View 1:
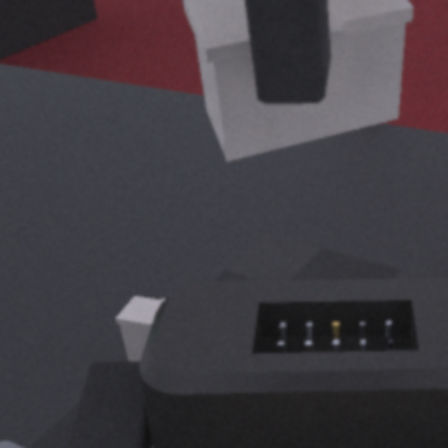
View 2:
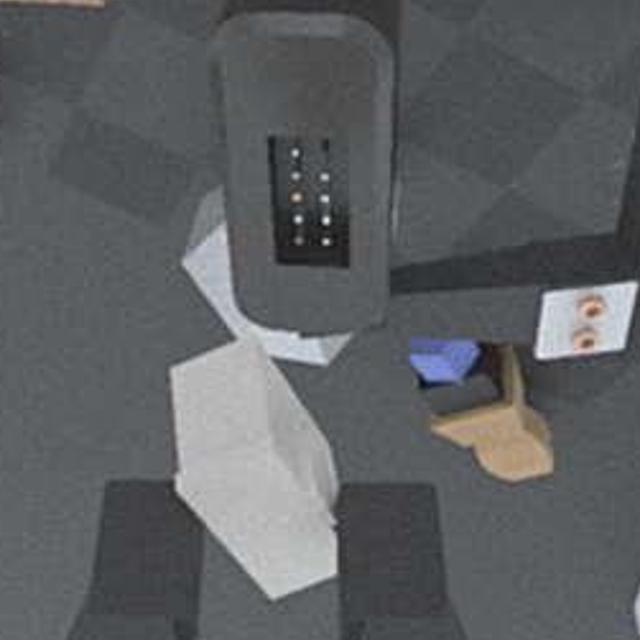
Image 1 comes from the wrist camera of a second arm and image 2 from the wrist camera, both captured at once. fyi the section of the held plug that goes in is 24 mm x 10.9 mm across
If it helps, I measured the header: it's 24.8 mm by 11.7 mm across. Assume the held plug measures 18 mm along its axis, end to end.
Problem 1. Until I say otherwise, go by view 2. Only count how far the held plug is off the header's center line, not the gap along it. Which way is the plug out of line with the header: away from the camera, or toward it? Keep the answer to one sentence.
It is out of line away from the camera.
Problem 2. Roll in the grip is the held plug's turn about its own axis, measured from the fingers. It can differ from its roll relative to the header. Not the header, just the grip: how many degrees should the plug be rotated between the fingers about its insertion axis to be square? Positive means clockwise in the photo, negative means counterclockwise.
24.6°
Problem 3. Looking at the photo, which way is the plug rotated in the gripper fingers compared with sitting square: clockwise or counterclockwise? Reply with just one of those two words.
counterclockwise
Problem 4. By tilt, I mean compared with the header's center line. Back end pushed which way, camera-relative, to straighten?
Away from the camera.
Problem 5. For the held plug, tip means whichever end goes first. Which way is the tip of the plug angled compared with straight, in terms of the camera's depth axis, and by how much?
Away from the camera, 3.0°
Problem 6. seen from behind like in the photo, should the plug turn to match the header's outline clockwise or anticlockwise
clockwise
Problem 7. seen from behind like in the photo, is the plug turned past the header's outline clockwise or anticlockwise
anticlockwise
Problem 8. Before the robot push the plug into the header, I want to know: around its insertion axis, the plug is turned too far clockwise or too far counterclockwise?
Too far counterclockwise
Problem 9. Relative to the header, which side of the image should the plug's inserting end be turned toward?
Right
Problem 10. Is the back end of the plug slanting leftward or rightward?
It slants rightward.
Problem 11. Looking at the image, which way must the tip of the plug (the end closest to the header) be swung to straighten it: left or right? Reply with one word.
right
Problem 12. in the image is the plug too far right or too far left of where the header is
too far left
